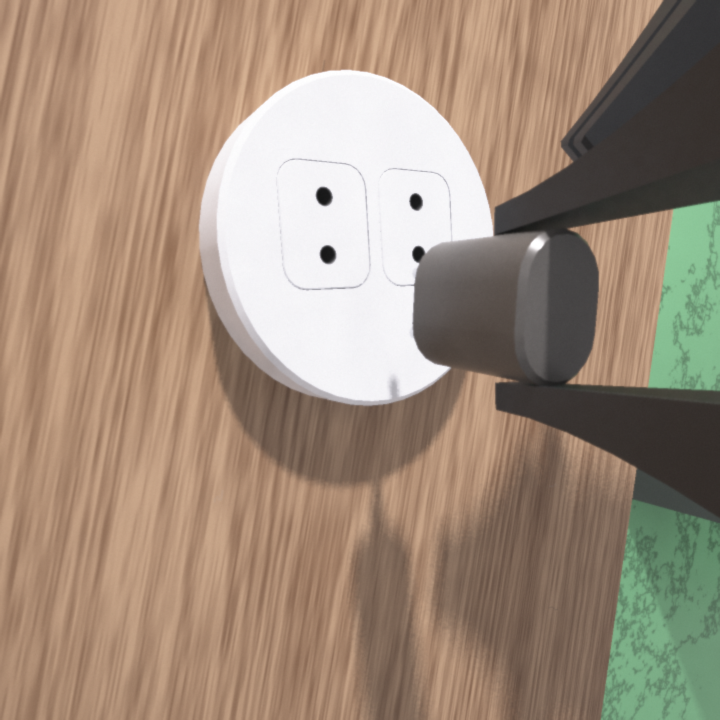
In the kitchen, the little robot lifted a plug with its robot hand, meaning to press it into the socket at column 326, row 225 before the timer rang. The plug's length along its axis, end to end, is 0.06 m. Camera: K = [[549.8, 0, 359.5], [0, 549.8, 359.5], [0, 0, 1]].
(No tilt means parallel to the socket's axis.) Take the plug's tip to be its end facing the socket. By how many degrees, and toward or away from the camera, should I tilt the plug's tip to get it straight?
4.5 degrees, toward the camera.
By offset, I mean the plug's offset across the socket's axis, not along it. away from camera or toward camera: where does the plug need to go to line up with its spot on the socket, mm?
toward camera, 16.3 mm
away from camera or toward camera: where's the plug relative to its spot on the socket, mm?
away from camera, 16.3 mm
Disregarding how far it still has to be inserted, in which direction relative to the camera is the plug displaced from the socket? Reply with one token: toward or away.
away
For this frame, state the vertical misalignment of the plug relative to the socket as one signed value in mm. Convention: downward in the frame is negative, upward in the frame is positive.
-29.7 mm
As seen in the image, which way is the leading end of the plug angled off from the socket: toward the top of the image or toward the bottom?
top
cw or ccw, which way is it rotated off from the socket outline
cw
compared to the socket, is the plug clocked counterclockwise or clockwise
clockwise
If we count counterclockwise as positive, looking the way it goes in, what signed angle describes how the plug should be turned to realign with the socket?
4.7°
